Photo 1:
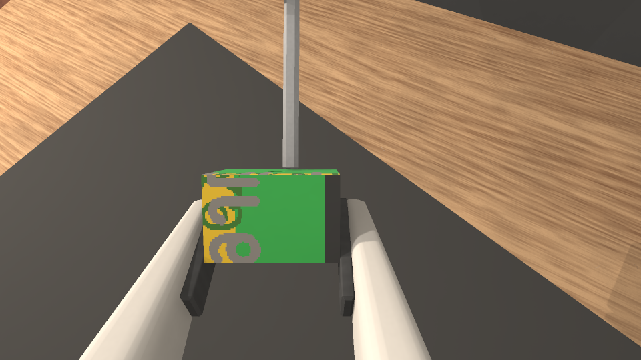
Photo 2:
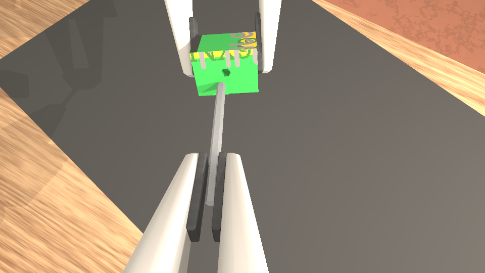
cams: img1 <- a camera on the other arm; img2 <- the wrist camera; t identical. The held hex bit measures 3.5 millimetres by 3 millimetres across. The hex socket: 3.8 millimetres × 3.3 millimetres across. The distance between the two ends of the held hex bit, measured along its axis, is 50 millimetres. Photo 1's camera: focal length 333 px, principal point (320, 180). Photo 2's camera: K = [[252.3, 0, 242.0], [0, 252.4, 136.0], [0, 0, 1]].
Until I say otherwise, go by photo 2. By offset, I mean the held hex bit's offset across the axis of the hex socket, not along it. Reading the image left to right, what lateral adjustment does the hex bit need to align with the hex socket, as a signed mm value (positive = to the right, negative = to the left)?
+1.2 mm

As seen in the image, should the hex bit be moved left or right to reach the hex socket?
Right

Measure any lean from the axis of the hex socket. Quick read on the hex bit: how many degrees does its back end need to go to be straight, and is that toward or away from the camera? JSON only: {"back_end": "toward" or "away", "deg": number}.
{"back_end": "toward", "deg": 6}

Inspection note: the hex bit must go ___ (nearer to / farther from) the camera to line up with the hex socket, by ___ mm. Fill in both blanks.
Nearer to, 5.5 mm

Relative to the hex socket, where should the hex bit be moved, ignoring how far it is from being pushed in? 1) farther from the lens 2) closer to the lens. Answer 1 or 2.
2
